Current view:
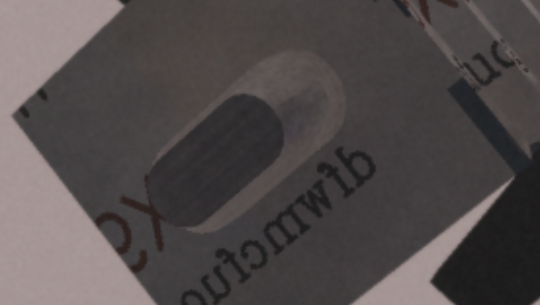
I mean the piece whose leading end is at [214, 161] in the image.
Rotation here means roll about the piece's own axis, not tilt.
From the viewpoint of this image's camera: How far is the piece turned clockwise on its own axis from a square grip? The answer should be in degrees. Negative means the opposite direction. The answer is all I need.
+11
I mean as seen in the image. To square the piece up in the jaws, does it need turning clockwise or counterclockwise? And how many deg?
11 deg counterclockwise
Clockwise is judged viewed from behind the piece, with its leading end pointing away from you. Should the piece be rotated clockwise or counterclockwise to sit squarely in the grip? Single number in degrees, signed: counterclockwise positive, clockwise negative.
-11
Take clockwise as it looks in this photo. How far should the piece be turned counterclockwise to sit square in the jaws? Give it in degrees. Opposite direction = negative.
+11
